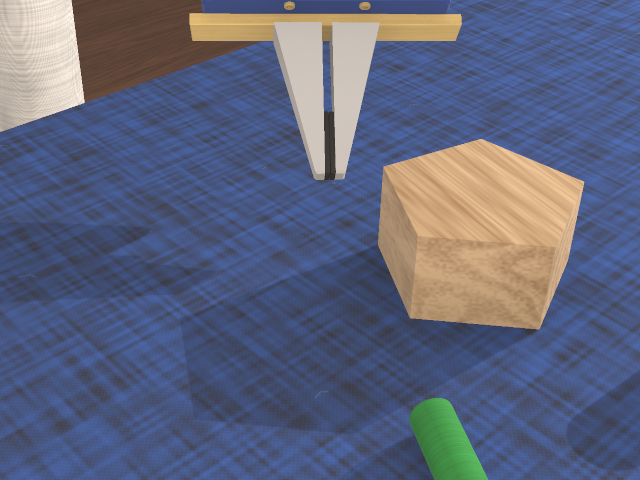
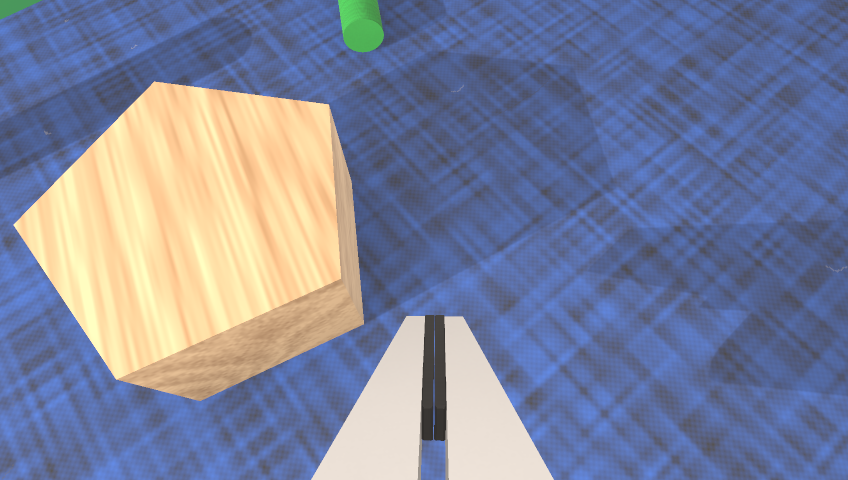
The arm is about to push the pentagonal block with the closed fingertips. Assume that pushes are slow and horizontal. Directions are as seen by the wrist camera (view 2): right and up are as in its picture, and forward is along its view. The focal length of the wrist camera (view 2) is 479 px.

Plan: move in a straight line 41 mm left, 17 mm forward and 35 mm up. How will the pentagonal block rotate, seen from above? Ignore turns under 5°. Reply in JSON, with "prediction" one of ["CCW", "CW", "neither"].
{"prediction": "CCW"}

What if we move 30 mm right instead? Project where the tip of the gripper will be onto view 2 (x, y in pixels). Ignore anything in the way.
(555, 329)

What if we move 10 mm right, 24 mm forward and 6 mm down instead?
(465, 336)

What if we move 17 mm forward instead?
(433, 318)

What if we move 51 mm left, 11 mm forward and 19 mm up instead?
(243, 252)
